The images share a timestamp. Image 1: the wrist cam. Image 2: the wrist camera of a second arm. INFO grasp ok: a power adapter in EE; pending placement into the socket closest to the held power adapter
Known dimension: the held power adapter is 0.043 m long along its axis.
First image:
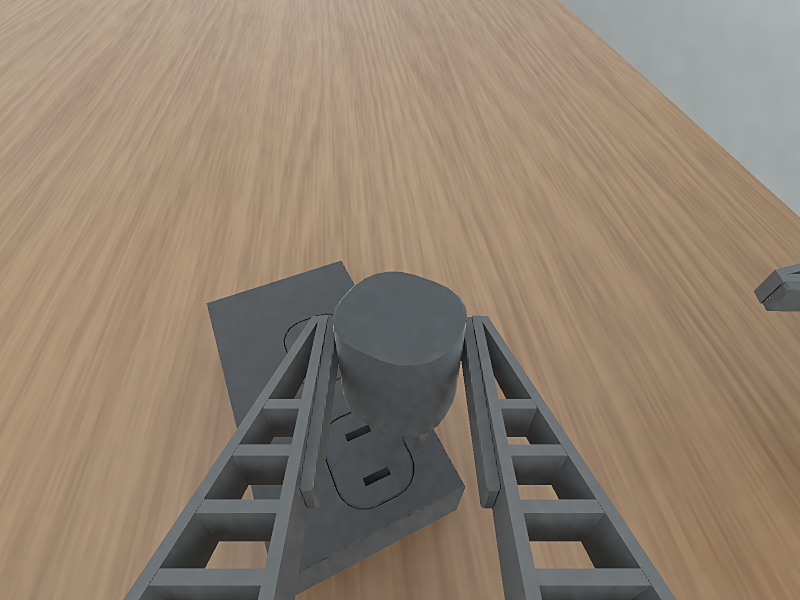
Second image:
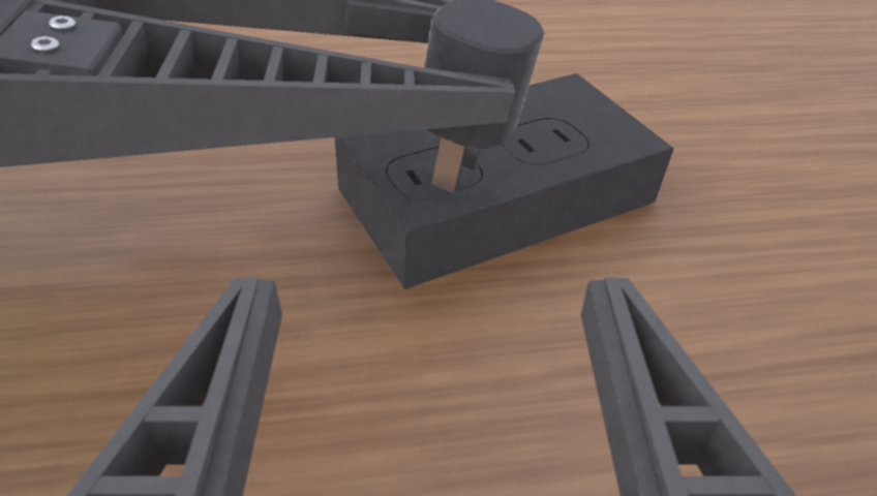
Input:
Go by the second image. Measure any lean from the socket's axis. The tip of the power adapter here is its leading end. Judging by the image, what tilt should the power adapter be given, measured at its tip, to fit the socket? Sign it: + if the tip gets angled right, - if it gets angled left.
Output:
7.0°
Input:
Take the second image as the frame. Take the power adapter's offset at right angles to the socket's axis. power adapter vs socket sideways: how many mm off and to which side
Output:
5.4 mm, right
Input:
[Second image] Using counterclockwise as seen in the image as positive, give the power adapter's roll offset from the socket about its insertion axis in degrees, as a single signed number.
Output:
35.8
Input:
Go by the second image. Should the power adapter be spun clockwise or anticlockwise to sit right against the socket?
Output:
clockwise
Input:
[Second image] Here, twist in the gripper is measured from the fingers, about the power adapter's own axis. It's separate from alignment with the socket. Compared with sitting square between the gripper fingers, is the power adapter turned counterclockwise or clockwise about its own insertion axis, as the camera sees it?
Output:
Clockwise
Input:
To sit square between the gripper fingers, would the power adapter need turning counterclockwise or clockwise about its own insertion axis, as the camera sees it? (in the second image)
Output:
Counterclockwise
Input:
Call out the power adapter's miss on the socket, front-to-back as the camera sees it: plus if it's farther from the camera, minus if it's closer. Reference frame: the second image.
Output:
-8.2 mm
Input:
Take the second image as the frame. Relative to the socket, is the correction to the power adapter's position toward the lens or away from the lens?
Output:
Away from the lens
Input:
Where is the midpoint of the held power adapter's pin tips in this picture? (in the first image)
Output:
[400, 429]
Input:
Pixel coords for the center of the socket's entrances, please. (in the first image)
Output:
[367, 453]
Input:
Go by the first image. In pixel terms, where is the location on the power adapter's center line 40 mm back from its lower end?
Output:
[400, 322]
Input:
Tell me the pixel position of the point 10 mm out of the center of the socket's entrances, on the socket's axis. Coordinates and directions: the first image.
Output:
[365, 438]
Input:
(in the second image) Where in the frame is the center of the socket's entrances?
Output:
[434, 171]
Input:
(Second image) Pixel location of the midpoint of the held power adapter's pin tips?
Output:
[453, 176]
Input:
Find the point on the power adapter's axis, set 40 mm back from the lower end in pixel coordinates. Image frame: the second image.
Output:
[486, 35]
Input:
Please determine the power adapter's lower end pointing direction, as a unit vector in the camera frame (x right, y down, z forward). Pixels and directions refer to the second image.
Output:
[-0.16, 0.72, 0.68]
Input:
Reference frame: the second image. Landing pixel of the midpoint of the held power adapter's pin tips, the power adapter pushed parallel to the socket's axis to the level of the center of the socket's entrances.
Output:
[452, 191]
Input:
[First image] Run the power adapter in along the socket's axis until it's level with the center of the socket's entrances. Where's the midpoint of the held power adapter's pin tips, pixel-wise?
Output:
[399, 436]
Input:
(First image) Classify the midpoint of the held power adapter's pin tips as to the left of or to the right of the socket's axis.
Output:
Right
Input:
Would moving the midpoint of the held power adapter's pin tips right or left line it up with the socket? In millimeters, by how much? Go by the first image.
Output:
Left, 9.0 mm
